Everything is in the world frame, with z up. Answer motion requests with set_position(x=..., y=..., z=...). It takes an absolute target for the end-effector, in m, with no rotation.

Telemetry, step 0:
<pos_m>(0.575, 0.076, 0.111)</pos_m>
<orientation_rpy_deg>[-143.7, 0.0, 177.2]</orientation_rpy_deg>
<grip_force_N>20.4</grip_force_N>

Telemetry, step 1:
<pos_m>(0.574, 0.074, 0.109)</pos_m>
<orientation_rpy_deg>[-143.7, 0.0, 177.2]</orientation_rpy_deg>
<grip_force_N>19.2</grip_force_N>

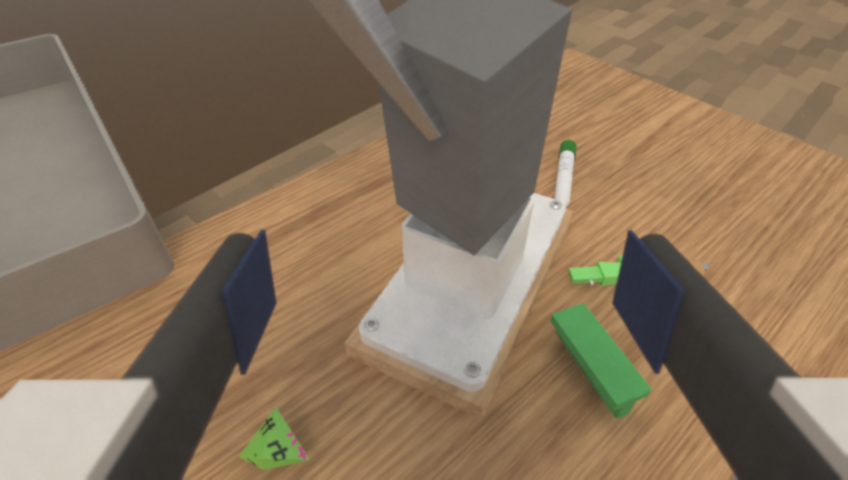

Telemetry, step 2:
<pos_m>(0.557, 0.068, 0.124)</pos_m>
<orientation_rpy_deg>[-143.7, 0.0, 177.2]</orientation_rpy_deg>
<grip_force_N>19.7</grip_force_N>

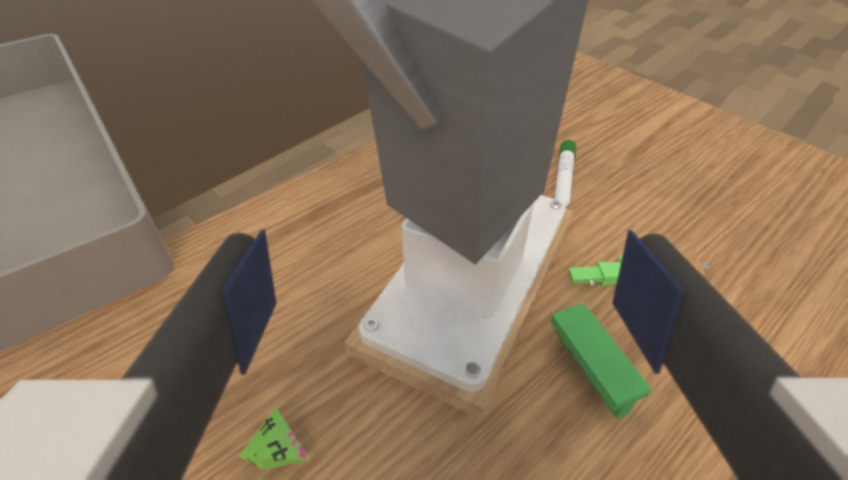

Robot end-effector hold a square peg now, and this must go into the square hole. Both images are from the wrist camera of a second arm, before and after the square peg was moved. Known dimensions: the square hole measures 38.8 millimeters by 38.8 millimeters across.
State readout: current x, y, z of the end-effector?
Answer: (0.557, 0.068, 0.124)
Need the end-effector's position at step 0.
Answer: (0.575, 0.076, 0.111)
